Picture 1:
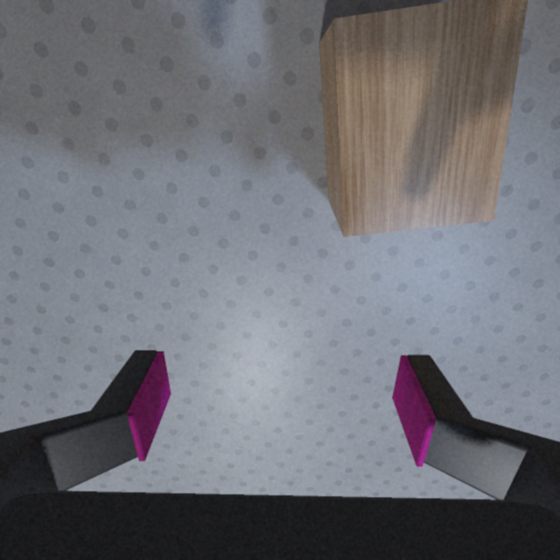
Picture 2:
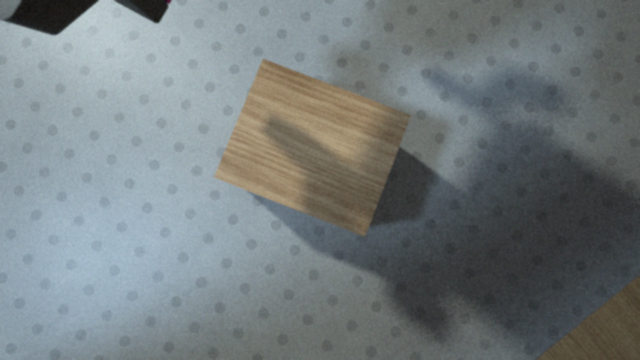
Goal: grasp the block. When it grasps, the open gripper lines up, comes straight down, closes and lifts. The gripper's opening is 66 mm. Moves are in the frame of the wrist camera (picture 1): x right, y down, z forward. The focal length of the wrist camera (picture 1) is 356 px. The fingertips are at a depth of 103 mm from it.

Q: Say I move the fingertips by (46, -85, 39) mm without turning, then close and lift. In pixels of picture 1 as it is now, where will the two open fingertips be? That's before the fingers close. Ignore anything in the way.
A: (312, 134) and (478, 136)

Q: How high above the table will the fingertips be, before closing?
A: 26 mm

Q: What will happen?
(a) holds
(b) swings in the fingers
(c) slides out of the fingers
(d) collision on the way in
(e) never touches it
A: a

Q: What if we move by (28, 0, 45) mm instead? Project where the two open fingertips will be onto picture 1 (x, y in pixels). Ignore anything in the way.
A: (268, 344) and (426, 347)

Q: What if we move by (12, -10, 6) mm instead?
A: (215, 333) and (429, 337)
